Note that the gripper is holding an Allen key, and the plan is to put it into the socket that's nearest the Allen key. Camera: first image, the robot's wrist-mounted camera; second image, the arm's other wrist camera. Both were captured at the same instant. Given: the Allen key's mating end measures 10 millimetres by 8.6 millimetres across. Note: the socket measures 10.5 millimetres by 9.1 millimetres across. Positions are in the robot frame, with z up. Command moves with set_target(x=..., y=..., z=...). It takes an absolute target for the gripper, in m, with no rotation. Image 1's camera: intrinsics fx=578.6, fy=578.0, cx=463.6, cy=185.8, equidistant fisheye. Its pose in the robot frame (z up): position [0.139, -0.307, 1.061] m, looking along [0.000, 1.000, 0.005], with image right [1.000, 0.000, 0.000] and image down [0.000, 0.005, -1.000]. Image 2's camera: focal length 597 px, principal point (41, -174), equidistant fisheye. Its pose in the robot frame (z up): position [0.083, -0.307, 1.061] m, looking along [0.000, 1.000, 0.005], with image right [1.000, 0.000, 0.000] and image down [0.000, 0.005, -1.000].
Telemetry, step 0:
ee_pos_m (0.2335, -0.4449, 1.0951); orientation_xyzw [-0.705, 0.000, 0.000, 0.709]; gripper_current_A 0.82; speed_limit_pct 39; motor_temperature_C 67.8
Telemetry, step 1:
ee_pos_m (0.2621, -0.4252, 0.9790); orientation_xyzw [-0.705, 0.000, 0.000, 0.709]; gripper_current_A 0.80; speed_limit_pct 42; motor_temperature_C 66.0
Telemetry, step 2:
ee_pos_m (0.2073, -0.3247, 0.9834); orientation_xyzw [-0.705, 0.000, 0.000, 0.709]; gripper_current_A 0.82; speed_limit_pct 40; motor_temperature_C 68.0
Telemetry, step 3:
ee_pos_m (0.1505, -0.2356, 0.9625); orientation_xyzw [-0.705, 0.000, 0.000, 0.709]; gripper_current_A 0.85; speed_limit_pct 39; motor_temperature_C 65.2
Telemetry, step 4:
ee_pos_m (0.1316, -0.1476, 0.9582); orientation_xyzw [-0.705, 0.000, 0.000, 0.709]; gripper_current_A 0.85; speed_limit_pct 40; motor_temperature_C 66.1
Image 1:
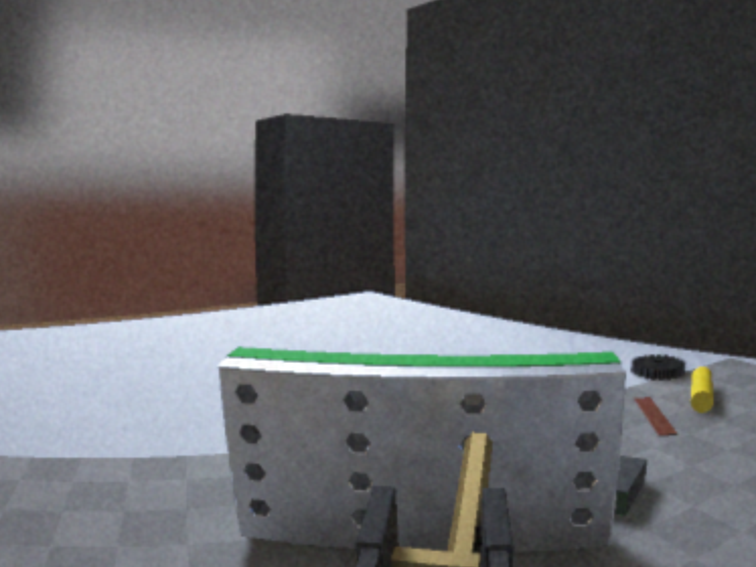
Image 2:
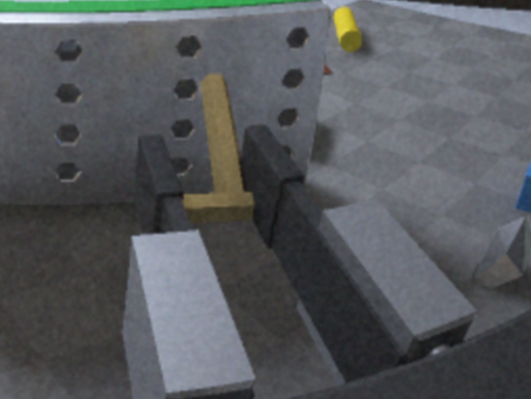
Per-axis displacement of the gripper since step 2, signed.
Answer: (-0.0757, 0.1771, -0.0252)
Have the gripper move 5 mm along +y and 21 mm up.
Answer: set_target(x=0.1316, y=-0.1426, z=0.9792)
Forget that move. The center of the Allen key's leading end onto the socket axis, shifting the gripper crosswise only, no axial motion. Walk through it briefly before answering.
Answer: Now at (0.1316, -0.1476, 0.9582)
Move by (-0.0019, 0.0000, 0.0022)
x: 0.1316 - 0.0019 = 0.1297
y: -0.1476 + 0.0000 = -0.1476
z: 0.9582 + 0.0022 = 0.9604
So: set_target(x=0.1297, y=-0.1476, z=0.9604)
